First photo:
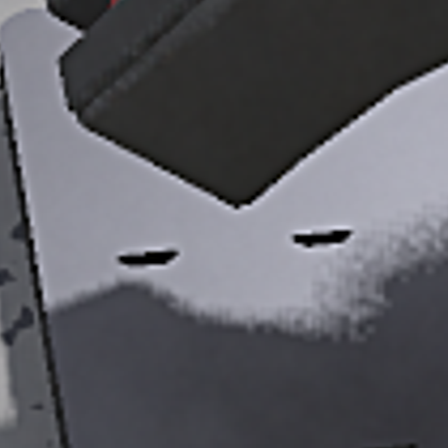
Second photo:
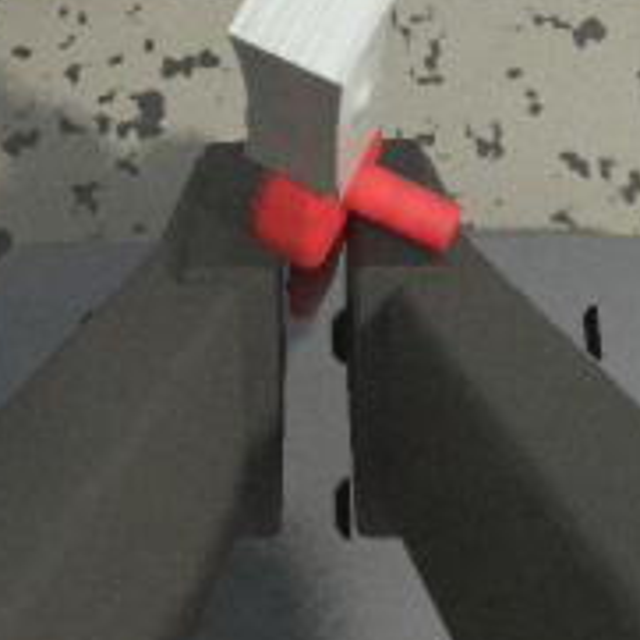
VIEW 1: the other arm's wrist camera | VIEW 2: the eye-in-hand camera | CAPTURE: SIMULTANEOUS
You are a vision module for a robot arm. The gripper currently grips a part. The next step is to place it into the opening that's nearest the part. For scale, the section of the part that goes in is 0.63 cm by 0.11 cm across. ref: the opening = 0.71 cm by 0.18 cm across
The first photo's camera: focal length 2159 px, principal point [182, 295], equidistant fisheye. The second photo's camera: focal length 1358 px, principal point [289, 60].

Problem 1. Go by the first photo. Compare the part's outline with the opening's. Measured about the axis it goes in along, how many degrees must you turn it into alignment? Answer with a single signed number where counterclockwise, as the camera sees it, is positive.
+28 degrees

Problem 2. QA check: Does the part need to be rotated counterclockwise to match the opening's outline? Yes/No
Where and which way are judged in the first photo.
Yes

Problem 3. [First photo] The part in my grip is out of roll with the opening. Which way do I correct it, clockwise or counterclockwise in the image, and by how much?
Counterclockwise, by 28°.

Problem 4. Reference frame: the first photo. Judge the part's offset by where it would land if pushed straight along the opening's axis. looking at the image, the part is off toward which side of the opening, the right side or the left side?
the right side

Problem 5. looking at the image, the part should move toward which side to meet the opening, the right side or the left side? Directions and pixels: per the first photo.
the left side

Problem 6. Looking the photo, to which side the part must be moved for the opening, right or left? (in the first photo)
Left

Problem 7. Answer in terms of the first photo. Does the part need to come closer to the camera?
No.

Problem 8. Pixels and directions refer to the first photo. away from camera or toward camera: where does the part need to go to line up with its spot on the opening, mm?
away from camera, 2.4 mm
